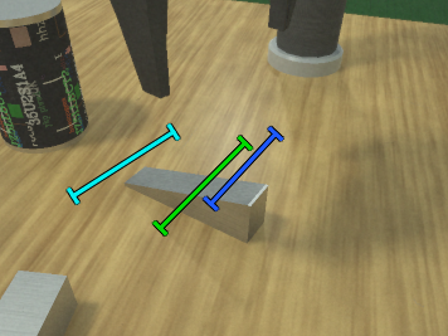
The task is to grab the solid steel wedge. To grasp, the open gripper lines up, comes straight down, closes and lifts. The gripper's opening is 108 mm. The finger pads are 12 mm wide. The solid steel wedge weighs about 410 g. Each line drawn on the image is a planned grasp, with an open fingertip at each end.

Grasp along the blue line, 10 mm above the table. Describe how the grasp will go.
A finger hits the solid steel wedge on the way in.
